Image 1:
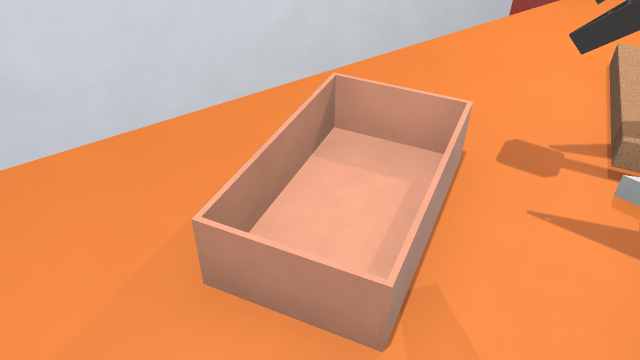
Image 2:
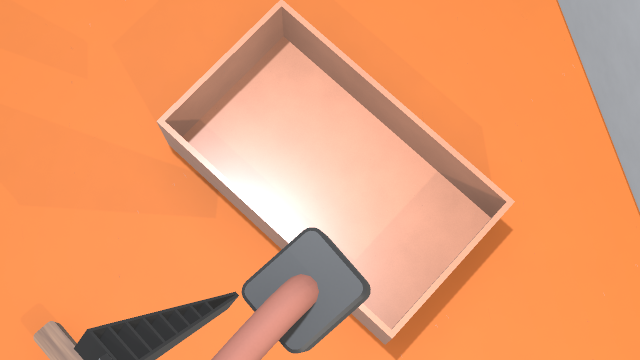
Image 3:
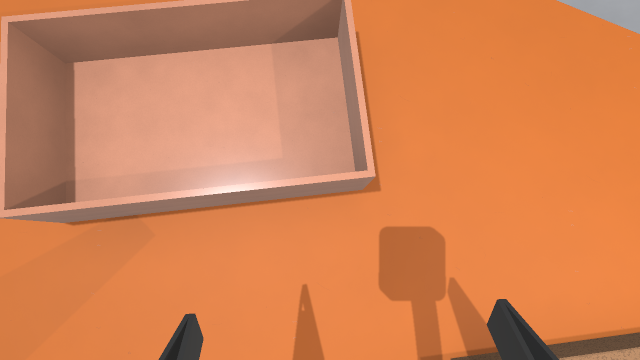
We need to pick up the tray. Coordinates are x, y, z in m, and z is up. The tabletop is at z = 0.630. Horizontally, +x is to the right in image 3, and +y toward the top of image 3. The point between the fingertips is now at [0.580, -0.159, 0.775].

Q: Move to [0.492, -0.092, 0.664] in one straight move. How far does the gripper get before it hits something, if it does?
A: About 0.121 m

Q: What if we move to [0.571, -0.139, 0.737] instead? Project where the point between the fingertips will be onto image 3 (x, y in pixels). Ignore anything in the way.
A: [317, 250]

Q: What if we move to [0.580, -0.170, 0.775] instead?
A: [347, 357]

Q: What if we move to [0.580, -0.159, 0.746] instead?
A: [340, 304]

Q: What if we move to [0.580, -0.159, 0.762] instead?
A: [343, 311]
